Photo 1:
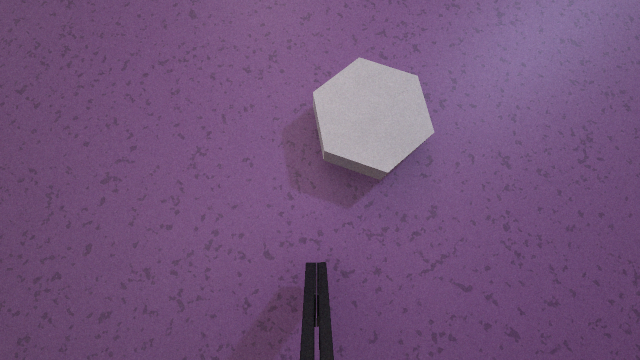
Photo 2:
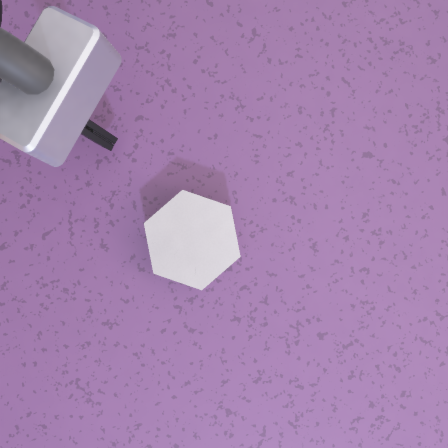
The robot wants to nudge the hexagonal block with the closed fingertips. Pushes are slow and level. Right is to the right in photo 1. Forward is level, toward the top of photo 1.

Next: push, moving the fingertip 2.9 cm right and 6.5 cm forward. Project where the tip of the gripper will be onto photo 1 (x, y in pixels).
(376, 133)

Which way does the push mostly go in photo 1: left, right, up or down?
up

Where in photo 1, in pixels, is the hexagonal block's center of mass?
(369, 118)

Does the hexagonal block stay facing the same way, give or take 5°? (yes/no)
no

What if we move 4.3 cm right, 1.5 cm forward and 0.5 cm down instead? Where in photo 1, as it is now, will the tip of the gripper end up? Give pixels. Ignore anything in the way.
(409, 240)
